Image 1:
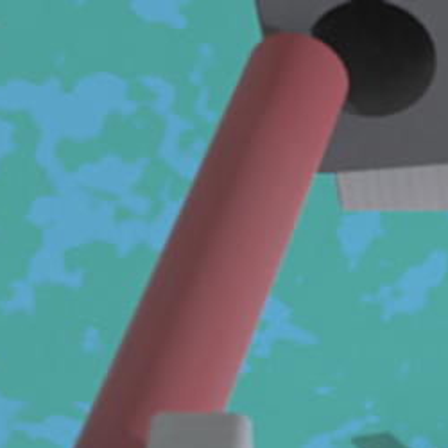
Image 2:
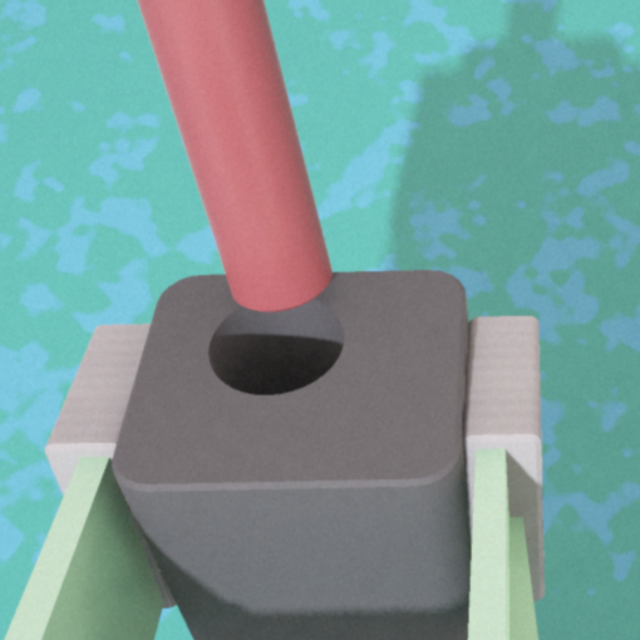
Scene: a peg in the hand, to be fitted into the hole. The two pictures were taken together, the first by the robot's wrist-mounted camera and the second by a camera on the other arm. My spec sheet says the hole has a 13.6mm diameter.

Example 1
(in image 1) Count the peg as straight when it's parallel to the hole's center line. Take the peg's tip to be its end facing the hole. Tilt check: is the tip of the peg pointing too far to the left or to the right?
right

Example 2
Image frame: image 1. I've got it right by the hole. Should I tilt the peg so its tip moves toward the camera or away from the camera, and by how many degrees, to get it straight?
Tip away from the camera, 8°

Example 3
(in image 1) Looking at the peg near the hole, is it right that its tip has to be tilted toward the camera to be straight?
No

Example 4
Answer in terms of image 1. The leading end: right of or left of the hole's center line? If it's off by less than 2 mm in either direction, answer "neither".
Left

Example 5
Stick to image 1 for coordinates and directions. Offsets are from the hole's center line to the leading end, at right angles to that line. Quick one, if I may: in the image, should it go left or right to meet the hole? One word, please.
right

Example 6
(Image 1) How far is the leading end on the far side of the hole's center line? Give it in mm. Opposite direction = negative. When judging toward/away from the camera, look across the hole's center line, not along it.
2.3
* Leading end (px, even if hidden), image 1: (298, 72)
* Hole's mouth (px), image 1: (369, 59)
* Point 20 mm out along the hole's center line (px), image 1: (352, 174)
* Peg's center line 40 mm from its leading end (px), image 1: (181, 354)
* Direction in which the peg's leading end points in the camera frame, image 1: [0.25, -0.76, 0.60]
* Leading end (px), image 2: (283, 285)
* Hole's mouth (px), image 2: (276, 343)
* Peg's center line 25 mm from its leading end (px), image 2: (219, 63)
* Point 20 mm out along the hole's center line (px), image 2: (236, 191)
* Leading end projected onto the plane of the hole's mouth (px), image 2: (285, 292)
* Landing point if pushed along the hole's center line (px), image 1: (299, 66)

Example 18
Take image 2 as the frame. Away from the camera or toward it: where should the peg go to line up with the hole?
Toward it
